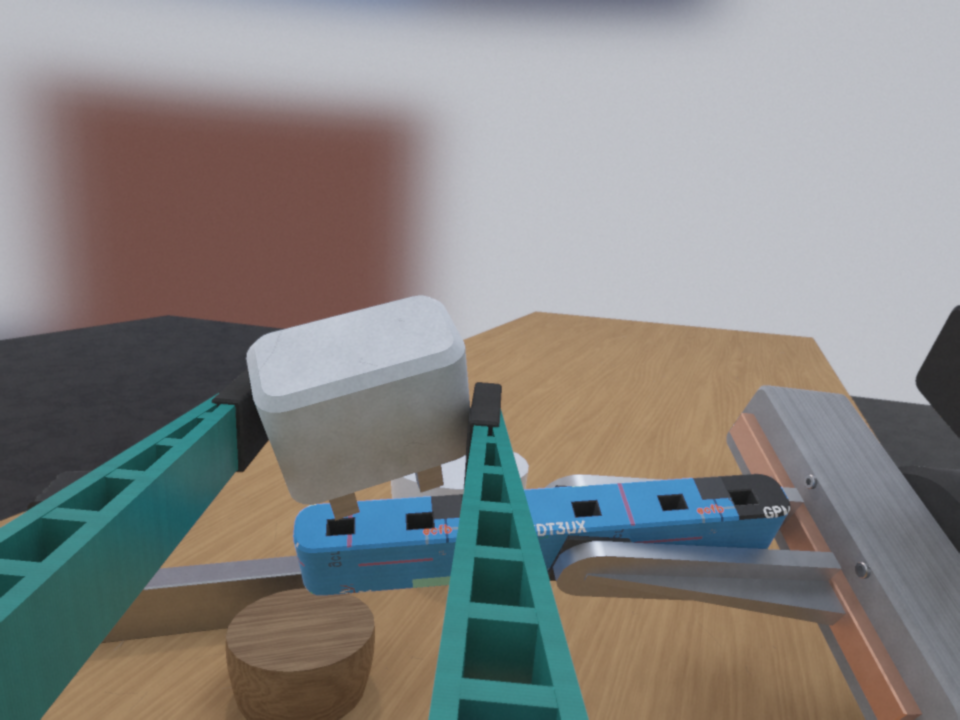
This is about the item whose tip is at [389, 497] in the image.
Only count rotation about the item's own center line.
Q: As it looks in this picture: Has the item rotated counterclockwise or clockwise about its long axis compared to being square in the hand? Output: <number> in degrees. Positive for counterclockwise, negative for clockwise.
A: 25
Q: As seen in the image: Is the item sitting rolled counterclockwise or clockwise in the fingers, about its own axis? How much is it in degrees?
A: counterclockwise, 25 degrees
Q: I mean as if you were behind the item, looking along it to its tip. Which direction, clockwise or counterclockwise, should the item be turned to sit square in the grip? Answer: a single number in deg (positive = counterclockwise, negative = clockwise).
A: -25
